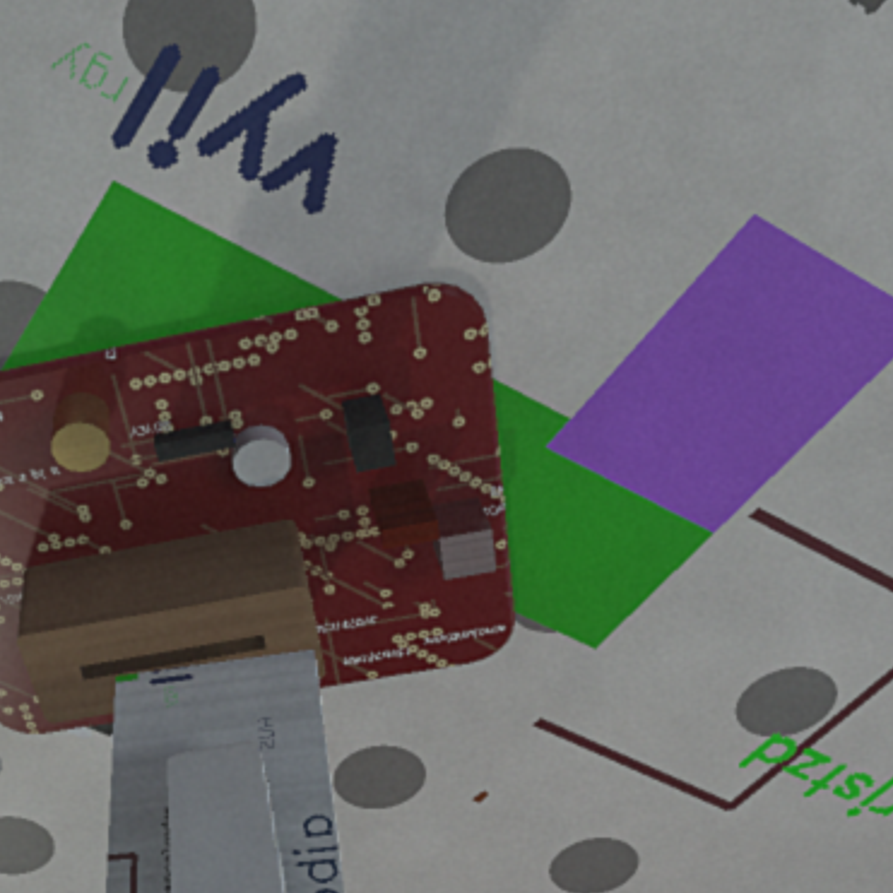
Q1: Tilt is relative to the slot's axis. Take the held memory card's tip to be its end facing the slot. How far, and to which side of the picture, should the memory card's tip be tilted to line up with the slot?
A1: 2° to the left

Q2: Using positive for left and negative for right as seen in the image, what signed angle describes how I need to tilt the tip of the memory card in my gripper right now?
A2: 2°

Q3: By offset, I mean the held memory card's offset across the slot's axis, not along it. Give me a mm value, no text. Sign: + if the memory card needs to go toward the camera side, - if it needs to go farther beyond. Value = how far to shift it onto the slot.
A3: -7

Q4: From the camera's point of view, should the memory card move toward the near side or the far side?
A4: Toward the far side.

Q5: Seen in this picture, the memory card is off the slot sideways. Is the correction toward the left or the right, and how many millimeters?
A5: Toward the left, 5 mm

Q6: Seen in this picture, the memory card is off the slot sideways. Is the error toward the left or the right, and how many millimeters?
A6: Toward the right, 5 mm

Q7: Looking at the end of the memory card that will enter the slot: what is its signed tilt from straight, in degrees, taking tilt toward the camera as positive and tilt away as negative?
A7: 4°

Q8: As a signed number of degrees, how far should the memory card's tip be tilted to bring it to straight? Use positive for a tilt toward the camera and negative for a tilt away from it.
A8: -4°

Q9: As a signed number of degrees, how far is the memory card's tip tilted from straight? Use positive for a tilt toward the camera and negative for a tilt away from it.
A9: +4°
